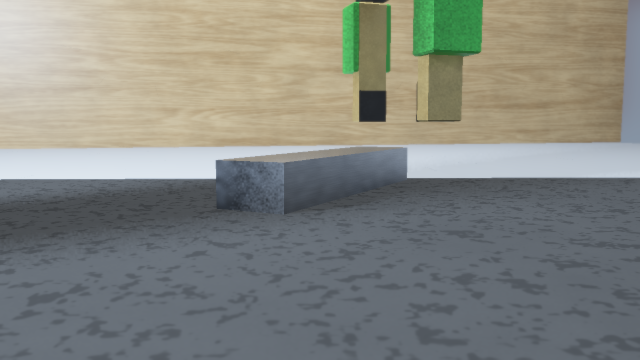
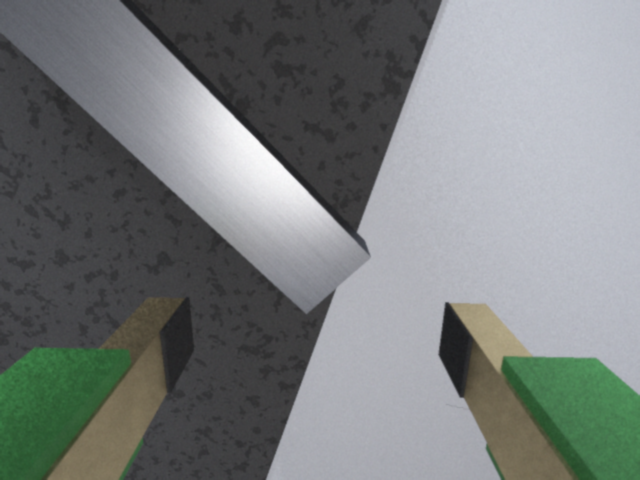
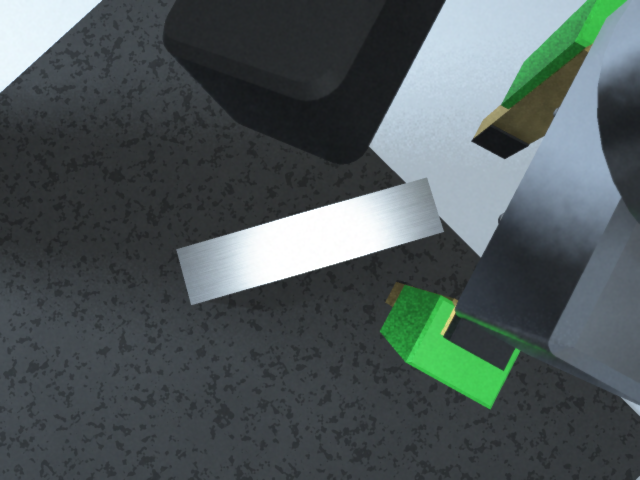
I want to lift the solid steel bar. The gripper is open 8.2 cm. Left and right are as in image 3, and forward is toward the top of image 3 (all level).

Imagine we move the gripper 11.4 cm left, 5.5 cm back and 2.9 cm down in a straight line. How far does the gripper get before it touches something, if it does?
About 7.0 cm
